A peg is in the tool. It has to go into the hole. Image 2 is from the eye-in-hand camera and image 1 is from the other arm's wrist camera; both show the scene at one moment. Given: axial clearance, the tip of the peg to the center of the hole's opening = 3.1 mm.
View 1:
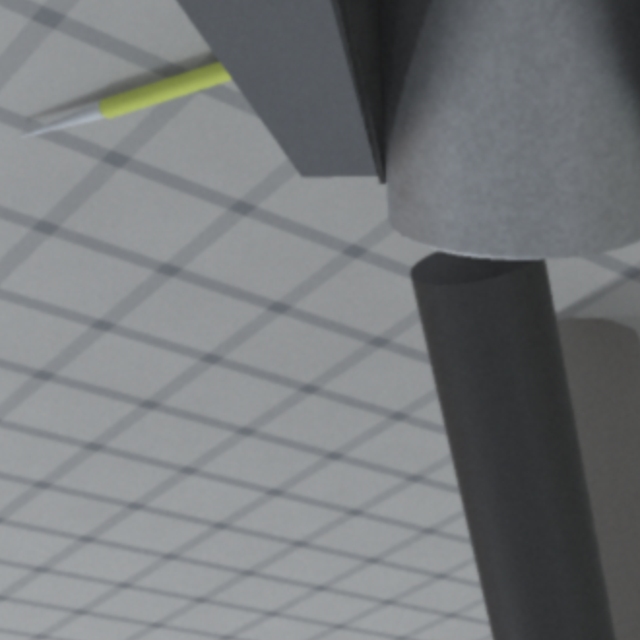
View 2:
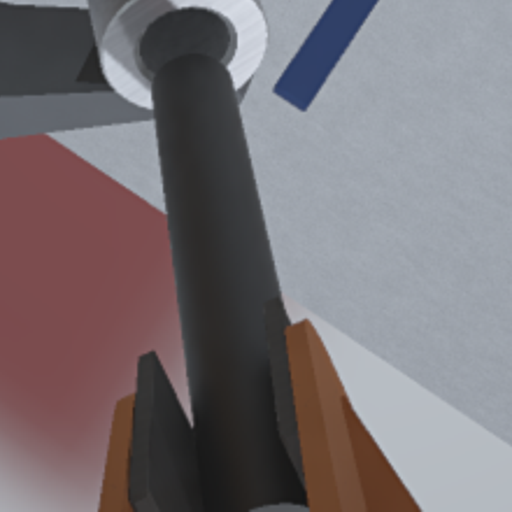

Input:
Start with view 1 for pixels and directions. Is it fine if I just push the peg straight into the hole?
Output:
No. Tilt the peg's rear end 10° to the left, pivoting on its leading end. Shift the peg 4.8 mm to the right and 2.7 mm further from the camera. Then push it straight in.
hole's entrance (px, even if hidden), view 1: (527, 217)
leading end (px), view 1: (476, 259)
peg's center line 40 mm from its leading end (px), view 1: (552, 625)
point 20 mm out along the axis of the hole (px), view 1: (529, 414)
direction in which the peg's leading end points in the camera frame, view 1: [-0.18, -0.89, -0.42]
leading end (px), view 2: (192, 89)
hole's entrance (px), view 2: (186, 48)
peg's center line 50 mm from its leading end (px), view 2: (233, 321)
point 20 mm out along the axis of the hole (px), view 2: (213, 139)
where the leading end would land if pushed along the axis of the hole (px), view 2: (188, 75)
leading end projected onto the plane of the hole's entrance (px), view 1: (475, 226)
